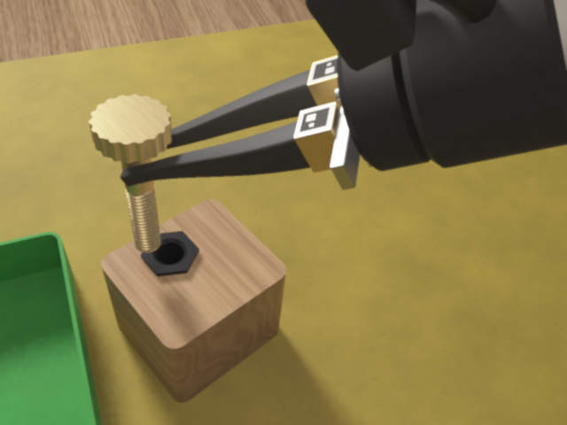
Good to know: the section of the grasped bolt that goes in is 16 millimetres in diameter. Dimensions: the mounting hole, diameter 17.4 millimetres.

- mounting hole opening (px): (170, 251)
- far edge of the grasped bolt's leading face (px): (146, 234)
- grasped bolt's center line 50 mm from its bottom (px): (139, 183)
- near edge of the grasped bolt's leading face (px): (149, 252)
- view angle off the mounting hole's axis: 38 deg
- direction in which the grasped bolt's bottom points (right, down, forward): [-0.08, 0.68, 0.73]
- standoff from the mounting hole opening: 14 mm
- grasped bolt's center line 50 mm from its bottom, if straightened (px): (138, 185)
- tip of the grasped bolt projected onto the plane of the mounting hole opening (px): (150, 257)
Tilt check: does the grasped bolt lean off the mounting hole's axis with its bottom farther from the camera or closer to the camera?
closer
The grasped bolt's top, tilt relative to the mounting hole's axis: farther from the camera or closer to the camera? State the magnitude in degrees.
farther, 2 deg
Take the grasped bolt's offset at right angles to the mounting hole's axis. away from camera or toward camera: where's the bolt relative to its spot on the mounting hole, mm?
toward camera, 2 mm
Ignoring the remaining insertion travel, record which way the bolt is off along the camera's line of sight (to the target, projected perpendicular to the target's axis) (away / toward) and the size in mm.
Toward, 2 mm
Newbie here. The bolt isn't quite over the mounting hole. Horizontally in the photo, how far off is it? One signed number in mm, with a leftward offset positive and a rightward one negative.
+12 mm
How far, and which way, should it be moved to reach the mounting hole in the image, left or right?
12 mm right
